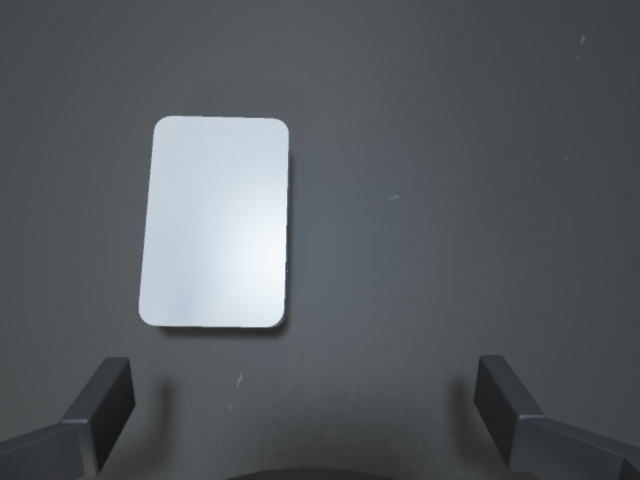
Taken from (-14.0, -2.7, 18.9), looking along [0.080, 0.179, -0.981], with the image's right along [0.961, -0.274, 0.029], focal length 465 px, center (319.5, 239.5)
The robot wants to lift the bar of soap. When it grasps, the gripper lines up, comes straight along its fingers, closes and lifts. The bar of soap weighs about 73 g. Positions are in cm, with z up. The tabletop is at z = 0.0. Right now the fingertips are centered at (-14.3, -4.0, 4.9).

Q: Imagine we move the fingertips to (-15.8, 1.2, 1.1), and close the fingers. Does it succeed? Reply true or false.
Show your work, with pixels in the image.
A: Open fingertips: (103, 247) and (361, 247)
Their height above the table: 1.1 cm
Way in: clear.
The fingers overlap it by 1.8 cm from their tips.
Width at the pads: 5.0 cm
Once gripped, the pads press on it head-on.
Weight: about 73 g
Center of mass: (222, 224)
The pads can hold that.
Answer: true
